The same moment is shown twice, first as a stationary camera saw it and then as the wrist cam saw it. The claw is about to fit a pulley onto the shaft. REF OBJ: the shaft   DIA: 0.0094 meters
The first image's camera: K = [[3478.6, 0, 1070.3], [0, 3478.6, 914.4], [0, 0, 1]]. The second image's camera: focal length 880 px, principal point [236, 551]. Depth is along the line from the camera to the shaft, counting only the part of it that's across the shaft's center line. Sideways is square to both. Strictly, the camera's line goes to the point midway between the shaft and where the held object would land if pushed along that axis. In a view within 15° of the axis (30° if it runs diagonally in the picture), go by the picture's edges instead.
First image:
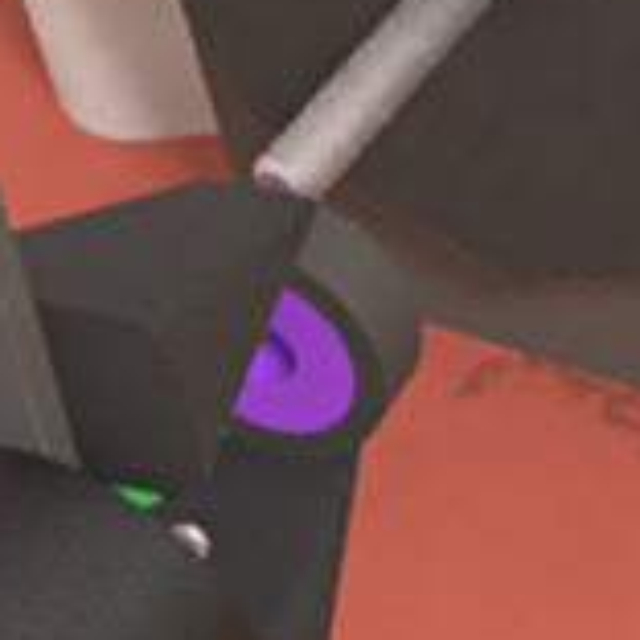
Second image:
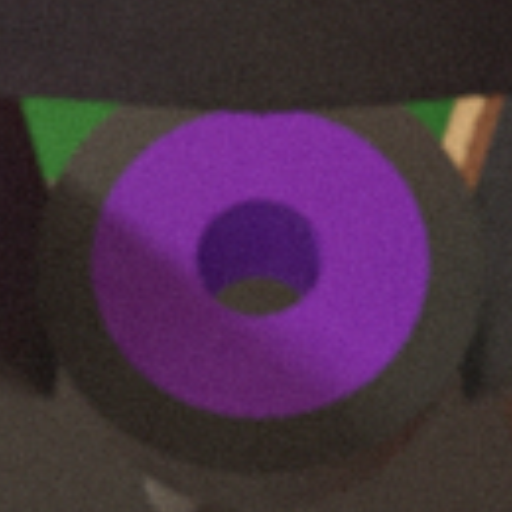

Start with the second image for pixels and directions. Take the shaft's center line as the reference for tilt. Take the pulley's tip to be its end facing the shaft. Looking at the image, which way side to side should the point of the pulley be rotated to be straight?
Left

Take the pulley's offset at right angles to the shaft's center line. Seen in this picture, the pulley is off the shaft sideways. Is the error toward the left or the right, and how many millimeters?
Toward the right, 7.8 mm

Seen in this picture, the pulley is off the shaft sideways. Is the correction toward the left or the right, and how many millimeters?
Toward the left, 7.8 mm

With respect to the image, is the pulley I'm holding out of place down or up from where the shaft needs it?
up

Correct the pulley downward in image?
Yes

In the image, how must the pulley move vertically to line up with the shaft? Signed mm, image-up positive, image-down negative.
-8.6 mm

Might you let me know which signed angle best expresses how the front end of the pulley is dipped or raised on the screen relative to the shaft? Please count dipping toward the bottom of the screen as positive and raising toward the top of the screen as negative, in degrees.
+8°

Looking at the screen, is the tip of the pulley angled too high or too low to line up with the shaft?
Too low

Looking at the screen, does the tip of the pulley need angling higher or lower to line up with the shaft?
Higher
